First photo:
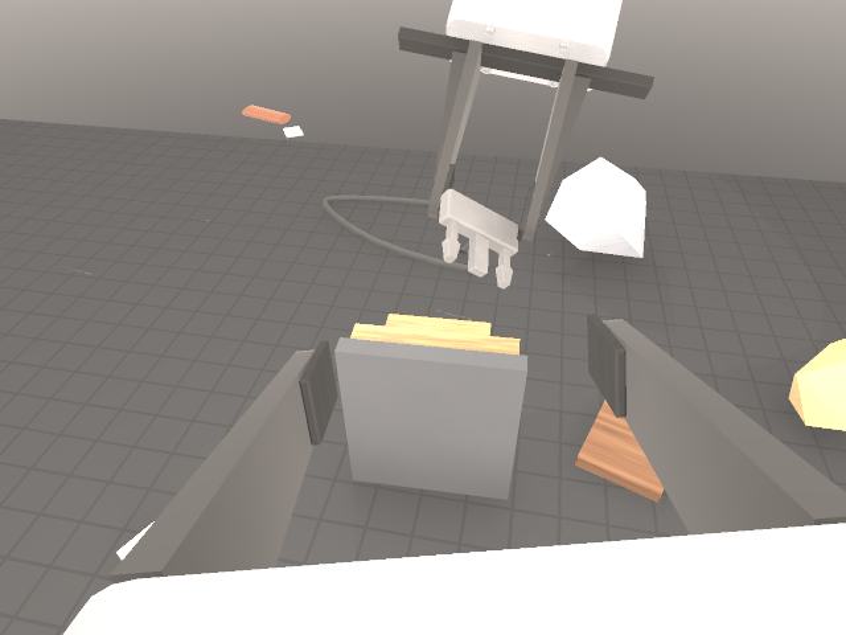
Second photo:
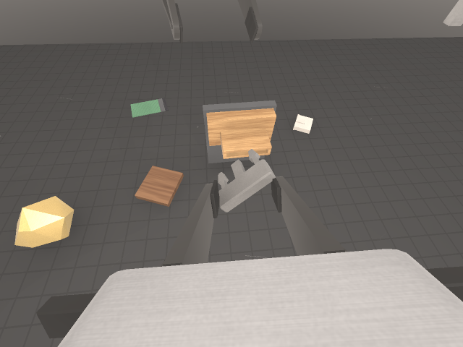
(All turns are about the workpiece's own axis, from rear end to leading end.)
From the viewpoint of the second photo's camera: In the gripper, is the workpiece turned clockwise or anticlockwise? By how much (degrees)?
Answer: 31.2° anticlockwise
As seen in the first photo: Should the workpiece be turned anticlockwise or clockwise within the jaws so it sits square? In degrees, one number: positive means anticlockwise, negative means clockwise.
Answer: +31.2
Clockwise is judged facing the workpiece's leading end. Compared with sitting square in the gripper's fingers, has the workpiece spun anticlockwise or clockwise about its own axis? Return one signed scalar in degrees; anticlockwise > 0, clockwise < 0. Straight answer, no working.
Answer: -31.2
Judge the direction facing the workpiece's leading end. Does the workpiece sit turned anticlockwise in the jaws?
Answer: no
